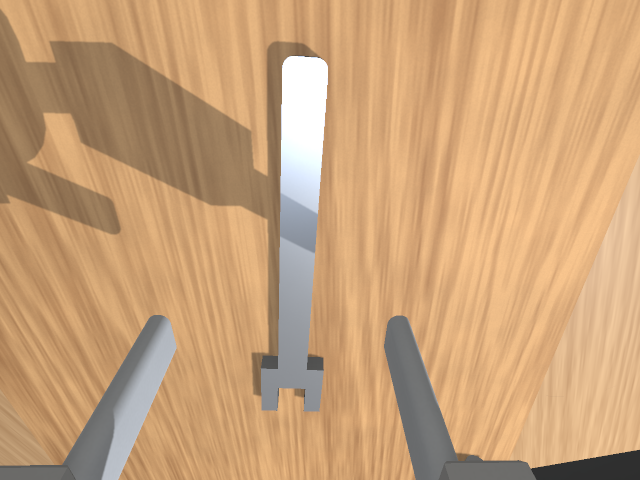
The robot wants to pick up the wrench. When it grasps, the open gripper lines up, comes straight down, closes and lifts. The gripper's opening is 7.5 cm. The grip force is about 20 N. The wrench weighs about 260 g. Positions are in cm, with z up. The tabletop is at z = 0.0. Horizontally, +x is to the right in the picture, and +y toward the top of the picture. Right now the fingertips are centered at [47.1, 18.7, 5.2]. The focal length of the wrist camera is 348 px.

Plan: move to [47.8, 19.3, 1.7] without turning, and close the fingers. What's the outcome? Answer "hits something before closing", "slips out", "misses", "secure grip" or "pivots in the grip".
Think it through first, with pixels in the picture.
Open fingertips: [216, 262] and [387, 263]
Their height above the table: 1.7 cm
Way in: clear.
Between the pads: nothing. They close 0.7 cm short of it.
Answer: misses
